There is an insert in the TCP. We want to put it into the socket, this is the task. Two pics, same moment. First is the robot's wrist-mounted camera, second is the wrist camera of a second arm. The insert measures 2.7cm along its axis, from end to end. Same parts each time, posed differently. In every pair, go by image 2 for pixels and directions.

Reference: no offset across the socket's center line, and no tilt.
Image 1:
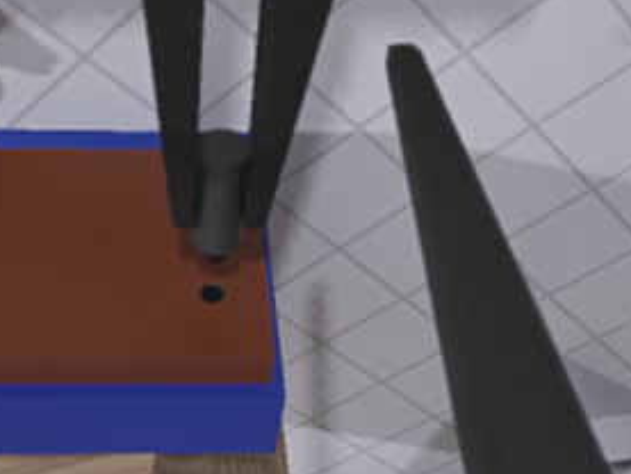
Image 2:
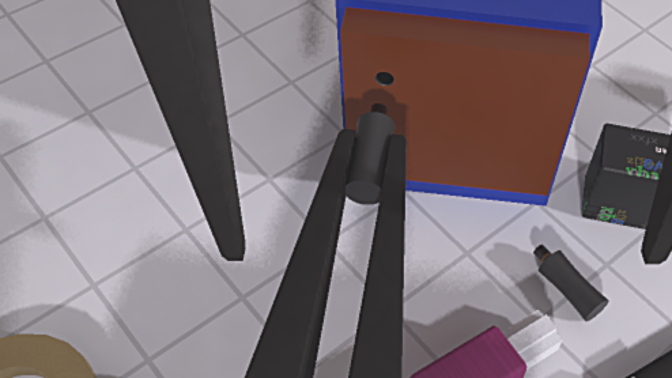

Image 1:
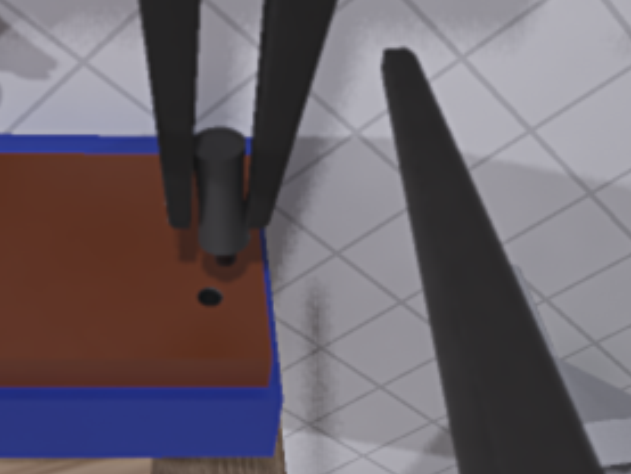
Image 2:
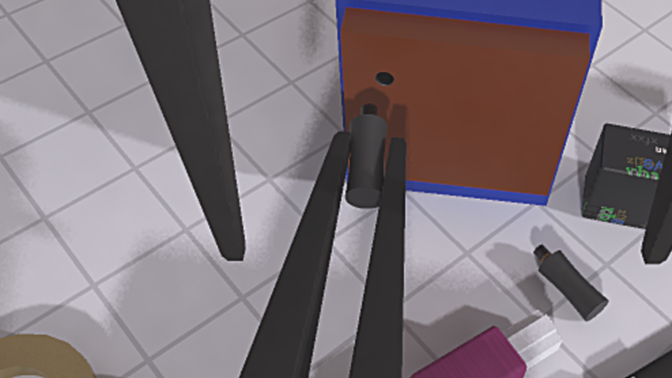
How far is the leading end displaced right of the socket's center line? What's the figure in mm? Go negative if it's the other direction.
-2.5
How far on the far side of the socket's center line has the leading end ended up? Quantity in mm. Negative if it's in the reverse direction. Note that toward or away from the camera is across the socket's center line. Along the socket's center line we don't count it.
-0.3
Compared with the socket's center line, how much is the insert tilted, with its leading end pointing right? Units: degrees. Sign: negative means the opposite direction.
-6
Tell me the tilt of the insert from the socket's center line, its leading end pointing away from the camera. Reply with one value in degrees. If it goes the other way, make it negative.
-3
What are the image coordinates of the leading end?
(369, 108)

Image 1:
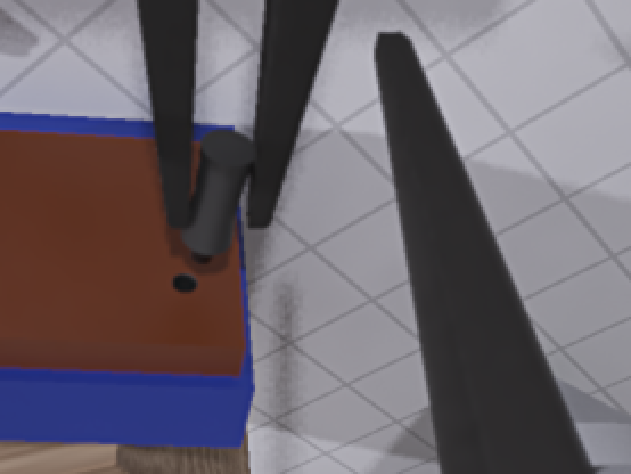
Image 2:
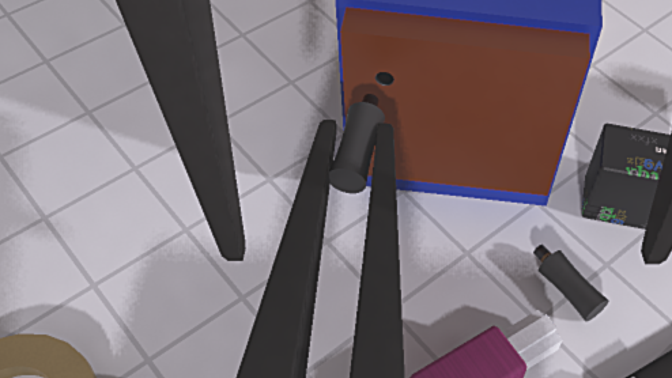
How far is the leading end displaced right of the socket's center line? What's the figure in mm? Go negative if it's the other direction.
-2.5
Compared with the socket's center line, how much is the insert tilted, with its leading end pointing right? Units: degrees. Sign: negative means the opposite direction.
4
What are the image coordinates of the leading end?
(371, 99)
